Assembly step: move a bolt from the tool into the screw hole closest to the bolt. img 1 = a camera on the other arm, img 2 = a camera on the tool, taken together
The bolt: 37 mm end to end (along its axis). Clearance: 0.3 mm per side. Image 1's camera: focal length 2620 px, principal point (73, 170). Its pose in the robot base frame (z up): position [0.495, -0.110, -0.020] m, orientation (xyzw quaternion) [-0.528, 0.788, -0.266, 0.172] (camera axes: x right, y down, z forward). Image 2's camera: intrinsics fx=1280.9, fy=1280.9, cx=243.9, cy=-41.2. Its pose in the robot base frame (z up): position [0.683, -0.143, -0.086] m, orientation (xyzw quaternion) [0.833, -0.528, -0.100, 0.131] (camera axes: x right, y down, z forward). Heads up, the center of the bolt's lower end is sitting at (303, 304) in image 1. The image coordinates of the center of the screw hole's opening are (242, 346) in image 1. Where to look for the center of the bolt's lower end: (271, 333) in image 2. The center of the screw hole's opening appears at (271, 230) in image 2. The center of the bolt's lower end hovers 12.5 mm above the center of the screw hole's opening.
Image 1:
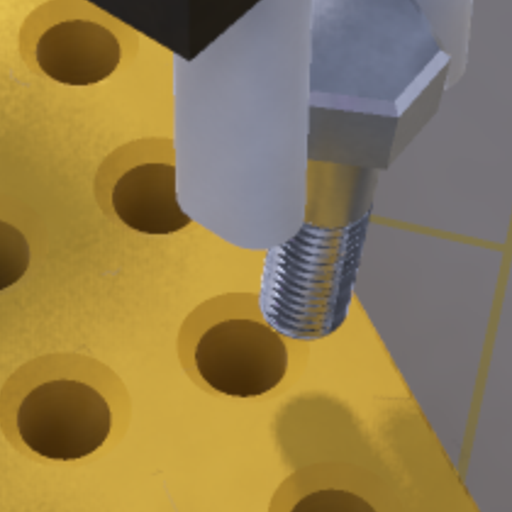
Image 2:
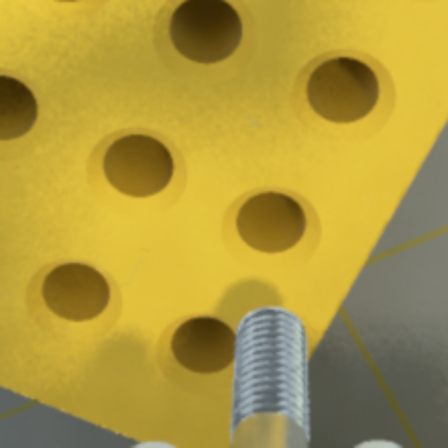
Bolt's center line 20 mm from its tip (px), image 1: (330, 170)
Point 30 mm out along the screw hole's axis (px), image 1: (265, 147)
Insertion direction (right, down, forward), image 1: [-0.01, 0.60, 0.80]
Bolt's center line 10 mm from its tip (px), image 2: (270, 393)
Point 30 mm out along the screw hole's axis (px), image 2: (268, 390)
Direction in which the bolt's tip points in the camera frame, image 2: [0.03, -0.36, 0.93]
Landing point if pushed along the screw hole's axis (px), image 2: (272, 271)
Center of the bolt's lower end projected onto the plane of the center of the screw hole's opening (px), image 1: (292, 381)
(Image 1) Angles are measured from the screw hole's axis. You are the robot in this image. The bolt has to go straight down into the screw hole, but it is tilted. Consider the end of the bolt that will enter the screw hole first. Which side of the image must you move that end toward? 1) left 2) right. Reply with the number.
2
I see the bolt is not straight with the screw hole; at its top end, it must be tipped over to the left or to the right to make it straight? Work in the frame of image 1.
It must be tipped to the left.
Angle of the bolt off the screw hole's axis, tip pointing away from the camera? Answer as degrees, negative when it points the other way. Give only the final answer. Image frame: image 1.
1
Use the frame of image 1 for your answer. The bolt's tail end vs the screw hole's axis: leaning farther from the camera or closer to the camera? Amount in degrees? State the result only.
1° closer
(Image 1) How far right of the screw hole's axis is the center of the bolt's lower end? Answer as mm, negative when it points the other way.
5
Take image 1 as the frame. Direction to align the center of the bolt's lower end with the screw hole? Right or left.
Left
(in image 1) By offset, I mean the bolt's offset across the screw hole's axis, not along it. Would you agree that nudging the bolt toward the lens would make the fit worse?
Yes
